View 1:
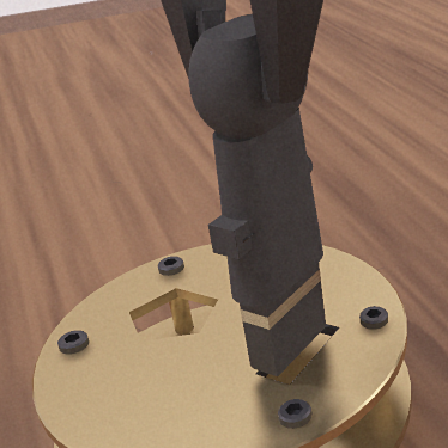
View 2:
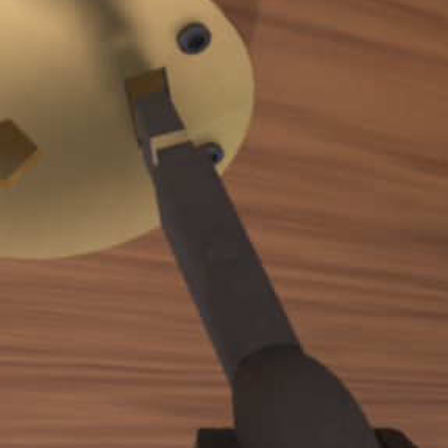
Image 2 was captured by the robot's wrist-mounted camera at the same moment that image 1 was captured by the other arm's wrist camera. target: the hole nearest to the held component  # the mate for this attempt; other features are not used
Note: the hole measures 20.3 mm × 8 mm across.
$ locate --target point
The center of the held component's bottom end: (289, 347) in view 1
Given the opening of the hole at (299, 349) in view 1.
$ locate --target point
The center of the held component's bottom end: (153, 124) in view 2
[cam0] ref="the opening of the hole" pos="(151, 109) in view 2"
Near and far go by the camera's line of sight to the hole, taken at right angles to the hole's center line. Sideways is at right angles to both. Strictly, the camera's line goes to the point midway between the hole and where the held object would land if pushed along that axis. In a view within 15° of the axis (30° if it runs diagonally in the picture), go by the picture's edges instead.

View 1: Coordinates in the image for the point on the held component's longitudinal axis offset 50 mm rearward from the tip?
(259, 140)
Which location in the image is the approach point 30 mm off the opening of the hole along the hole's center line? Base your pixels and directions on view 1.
(283, 234)
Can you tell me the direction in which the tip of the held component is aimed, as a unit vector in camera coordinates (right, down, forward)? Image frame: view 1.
[0.05, 0.88, 0.46]
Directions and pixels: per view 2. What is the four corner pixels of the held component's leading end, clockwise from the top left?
(132, 97), (163, 88), (171, 149), (143, 157)
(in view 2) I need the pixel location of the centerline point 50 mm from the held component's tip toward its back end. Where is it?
(257, 352)
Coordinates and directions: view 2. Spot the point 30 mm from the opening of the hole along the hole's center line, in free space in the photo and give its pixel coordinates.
(203, 221)
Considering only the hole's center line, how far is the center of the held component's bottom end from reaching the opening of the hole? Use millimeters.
2.1 mm
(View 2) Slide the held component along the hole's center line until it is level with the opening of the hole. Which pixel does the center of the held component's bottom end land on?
(150, 117)
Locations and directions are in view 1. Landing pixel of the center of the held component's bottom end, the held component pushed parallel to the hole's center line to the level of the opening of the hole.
(290, 355)
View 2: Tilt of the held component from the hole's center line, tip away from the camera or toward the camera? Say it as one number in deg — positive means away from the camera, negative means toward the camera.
0
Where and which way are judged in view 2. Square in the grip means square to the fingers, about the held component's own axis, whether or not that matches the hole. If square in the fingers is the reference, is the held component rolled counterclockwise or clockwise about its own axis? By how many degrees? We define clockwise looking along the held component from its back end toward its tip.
Counterclockwise, 14°
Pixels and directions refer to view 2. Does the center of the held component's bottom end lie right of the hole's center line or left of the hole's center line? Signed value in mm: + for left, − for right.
+1.0
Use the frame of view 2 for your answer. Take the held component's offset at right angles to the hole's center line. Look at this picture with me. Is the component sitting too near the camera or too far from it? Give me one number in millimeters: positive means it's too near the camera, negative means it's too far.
-2.1 mm
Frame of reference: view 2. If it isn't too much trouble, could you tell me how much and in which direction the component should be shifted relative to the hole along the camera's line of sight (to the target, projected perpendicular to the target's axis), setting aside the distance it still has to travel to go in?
2.1 mm toward the camera
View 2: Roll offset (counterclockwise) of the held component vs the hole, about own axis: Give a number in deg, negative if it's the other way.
-2
